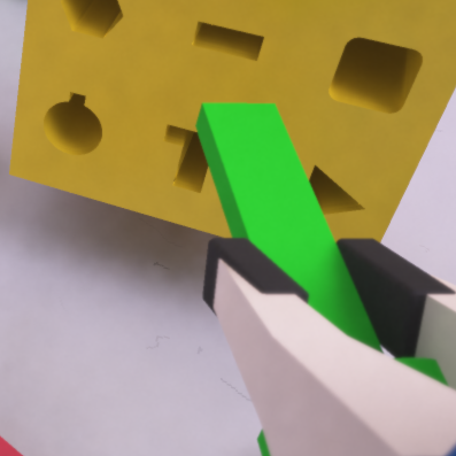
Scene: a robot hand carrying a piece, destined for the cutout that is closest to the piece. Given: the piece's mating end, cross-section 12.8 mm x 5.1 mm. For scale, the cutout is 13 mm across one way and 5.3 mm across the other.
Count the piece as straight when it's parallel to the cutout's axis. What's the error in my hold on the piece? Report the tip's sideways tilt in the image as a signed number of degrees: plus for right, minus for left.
-25.0°
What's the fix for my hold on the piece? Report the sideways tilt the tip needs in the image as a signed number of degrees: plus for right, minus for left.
25.0°
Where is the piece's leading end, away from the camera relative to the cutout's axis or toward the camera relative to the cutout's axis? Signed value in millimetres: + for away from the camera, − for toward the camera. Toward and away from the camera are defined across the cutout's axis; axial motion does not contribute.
-0.9
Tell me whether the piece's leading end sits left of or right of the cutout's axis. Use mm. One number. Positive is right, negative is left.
+5.6
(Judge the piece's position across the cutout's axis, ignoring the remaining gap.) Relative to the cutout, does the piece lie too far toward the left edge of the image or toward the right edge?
It lies too far toward the right edge.
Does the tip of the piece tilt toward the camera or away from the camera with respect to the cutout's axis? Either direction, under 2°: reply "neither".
toward
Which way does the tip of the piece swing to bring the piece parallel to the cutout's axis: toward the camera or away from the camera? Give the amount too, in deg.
away, 3.1°
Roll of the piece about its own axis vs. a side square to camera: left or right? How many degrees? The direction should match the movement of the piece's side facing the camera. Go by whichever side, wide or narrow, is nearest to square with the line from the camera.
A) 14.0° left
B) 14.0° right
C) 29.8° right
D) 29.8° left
C
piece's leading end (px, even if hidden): [233, 112]
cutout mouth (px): [227, 41]
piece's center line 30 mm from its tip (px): [280, 235]
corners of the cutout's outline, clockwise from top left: [198, 21], [264, 36], [256, 61], [192, 45]
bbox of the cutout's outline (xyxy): [192, 21, 264, 61]
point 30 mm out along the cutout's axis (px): [196, 117]
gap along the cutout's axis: 26.0 mm
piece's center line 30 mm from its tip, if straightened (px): [199, 210]
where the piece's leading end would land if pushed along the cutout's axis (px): [257, 46]
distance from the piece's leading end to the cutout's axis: 5.7 mm
